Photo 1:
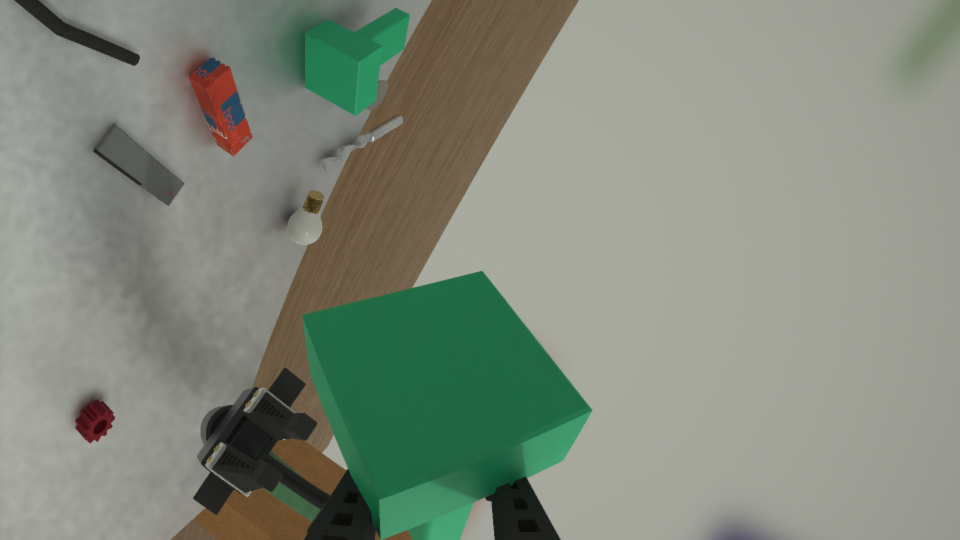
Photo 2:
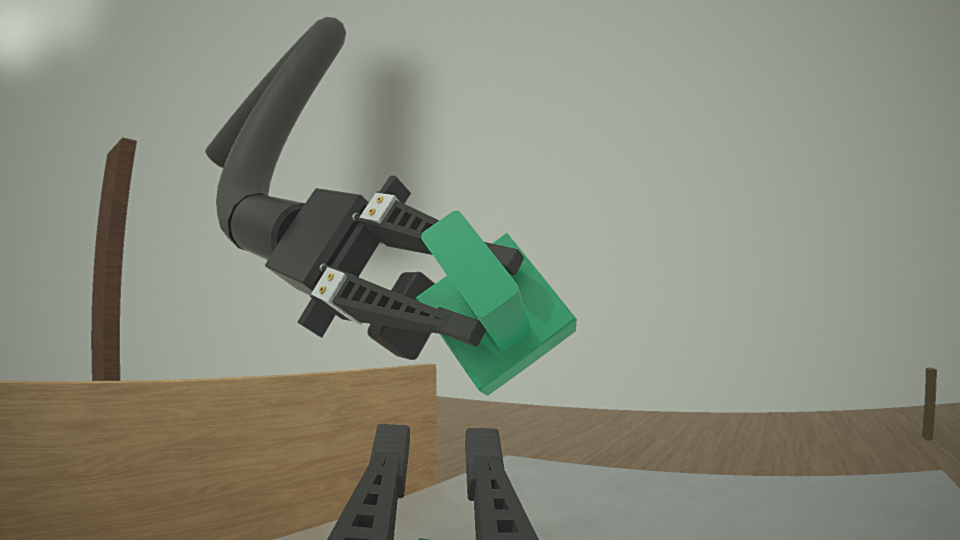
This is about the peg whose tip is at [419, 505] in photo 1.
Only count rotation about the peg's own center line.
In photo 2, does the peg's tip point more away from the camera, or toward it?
Toward

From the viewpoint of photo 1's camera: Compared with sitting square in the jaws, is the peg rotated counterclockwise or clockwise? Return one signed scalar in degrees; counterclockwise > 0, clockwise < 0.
28
